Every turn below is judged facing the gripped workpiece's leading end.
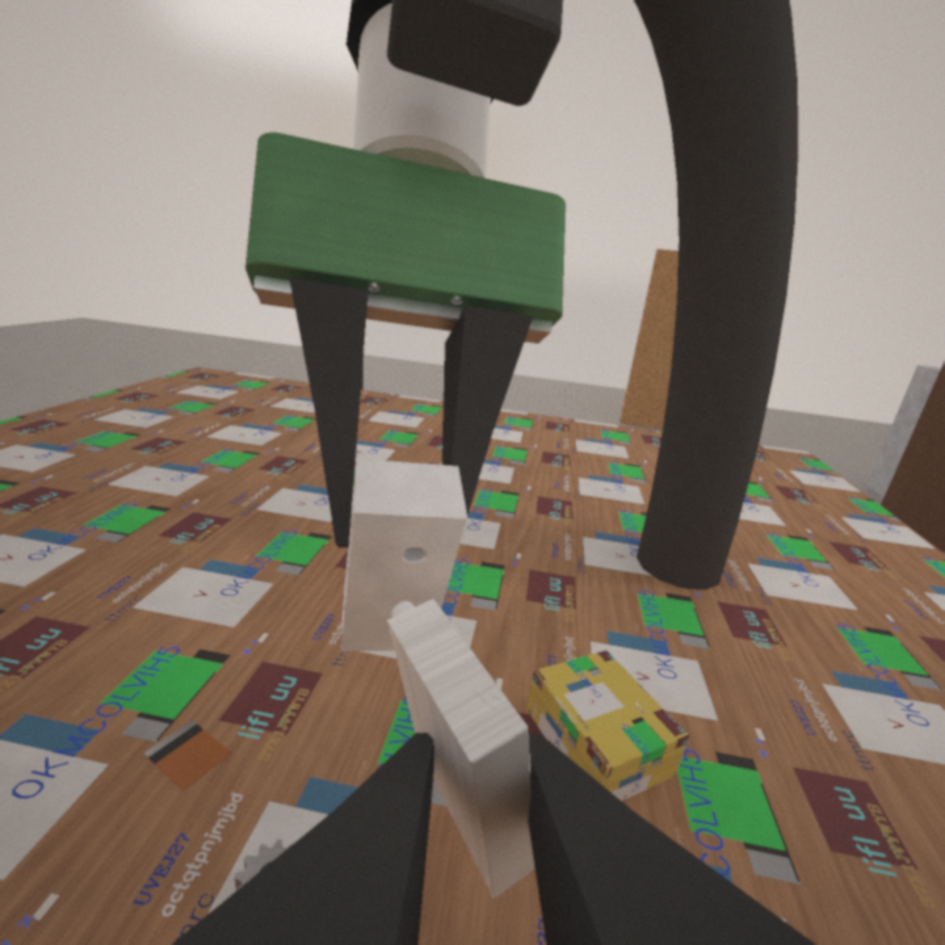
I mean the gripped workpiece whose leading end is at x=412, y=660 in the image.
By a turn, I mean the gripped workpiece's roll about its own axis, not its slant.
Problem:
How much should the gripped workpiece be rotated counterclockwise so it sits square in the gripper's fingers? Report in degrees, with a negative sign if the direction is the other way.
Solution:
+8
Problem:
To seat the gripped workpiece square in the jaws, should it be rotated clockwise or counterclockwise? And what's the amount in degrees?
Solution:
counterclockwise, 8°
